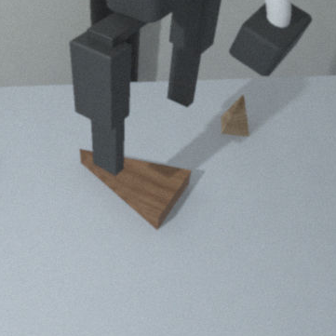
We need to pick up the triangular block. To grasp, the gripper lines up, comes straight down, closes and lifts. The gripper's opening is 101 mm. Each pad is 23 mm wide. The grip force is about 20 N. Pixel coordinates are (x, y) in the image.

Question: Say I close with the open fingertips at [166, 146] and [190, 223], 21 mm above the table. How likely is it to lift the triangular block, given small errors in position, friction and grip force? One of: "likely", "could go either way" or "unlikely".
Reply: could go either way
